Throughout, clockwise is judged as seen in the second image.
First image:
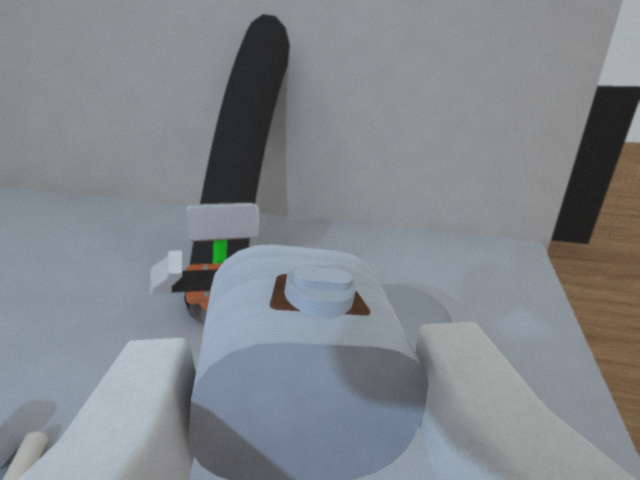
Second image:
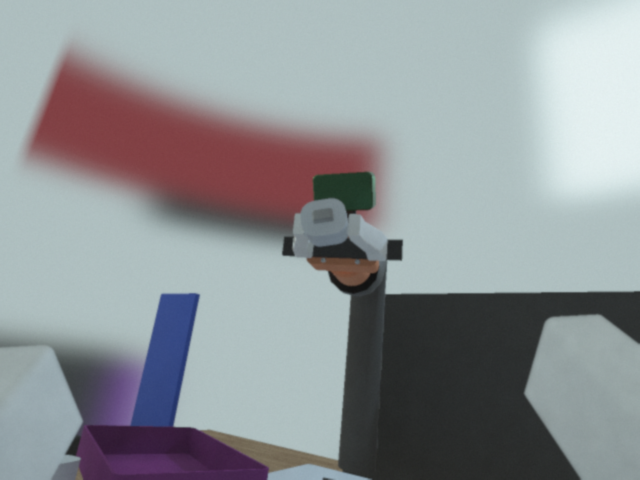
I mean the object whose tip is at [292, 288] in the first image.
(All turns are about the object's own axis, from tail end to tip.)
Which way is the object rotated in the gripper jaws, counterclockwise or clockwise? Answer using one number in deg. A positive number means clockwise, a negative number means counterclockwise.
-12
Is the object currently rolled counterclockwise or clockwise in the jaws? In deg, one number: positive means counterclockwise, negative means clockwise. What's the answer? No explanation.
12
